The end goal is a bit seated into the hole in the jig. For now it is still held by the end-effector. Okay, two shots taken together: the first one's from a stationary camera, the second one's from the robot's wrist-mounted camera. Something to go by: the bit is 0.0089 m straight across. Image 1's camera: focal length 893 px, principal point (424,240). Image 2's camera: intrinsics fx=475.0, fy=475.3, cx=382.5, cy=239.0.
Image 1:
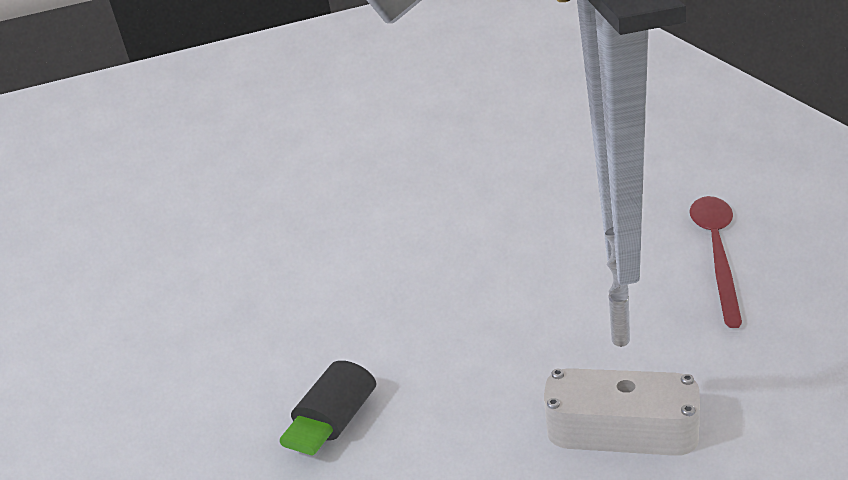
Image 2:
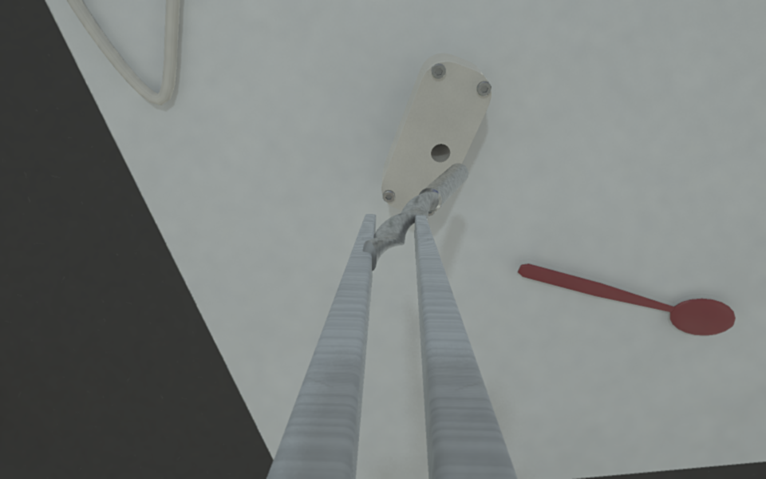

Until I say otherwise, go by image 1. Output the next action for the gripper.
Tilt the bit's rear end 21.9° farther from the camera, pivoting on its leading end. Shift the bit 1.8 mm right and 5.8 mm closer to the camera. Then guide it straight in.
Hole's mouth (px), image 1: (626,386)
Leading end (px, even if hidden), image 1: (620,339)
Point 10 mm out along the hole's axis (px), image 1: (625,371)
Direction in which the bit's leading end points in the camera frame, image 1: [0.20, 0.57, 0.80]
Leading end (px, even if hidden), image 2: (458,172)
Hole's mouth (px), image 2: (440,153)
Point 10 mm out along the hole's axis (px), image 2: (442,160)
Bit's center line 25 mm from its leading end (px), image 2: (442,188)
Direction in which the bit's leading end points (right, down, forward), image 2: [0.39, -0.36, 0.85]
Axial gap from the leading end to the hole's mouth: 25.2 mm
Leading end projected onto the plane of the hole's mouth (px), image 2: (453,153)
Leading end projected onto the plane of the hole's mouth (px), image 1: (622,378)

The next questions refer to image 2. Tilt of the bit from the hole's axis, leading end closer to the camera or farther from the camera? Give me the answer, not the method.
Farther

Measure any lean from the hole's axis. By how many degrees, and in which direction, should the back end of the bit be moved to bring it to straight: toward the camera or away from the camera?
12.6°, away from the camera

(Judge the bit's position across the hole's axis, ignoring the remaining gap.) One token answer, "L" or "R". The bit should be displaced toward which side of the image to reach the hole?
L

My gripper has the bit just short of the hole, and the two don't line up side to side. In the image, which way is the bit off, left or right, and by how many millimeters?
Right, 5.9 mm
